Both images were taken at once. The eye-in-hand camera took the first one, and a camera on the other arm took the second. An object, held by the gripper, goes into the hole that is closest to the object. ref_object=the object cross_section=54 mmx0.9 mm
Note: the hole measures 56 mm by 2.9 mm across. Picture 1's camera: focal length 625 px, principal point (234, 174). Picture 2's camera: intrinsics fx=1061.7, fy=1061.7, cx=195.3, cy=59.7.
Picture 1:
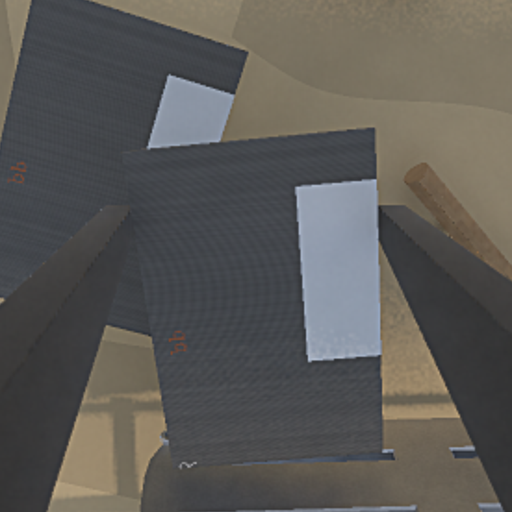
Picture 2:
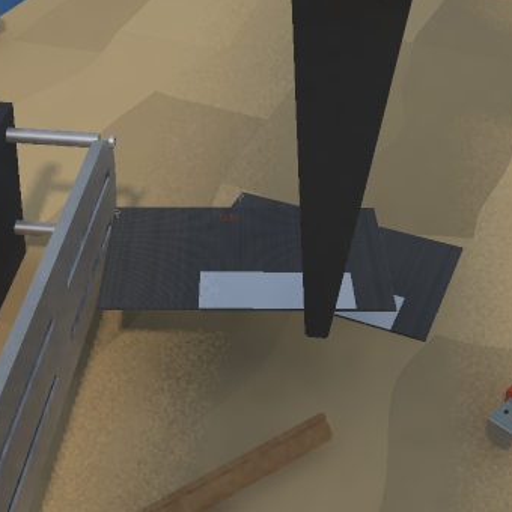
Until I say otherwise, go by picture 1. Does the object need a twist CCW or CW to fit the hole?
It needs a 2° twist CCW.
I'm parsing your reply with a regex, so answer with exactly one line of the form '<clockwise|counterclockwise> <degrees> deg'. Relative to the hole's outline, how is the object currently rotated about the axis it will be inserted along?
clockwise 2 deg
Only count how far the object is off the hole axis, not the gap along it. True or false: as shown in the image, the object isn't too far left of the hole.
False
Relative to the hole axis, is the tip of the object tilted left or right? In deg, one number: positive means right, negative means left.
5
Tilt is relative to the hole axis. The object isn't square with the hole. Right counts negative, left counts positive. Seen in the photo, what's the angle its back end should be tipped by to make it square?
-5°
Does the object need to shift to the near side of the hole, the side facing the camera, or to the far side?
far
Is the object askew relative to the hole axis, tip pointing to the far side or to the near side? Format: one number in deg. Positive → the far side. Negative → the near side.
2
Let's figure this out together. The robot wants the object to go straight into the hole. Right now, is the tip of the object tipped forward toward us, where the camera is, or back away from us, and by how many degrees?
Back away from us, 2 degrees.
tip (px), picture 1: (277, 460)
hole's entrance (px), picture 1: (289, 457)
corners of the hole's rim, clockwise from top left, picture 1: (184, 456), (392, 450), (395, 458), (184, 464)
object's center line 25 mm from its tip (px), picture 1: (270, 378)
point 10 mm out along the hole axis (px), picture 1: (291, 426)
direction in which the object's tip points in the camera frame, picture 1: [0.10, 0.94, 0.32]
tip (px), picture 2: (106, 254)
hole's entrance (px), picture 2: (92, 273)
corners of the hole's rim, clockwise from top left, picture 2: (110, 218), (111, 225), (72, 338), (71, 330)
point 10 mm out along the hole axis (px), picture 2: (124, 276)
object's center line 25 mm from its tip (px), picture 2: (186, 255)
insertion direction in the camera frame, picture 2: [-0.99, -0.05, 0.12]
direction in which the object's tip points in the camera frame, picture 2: [-1.00, 0.00, 0.04]
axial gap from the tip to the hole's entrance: 3.6 mm
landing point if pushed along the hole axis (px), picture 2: (94, 253)
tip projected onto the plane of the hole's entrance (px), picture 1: (277, 471)
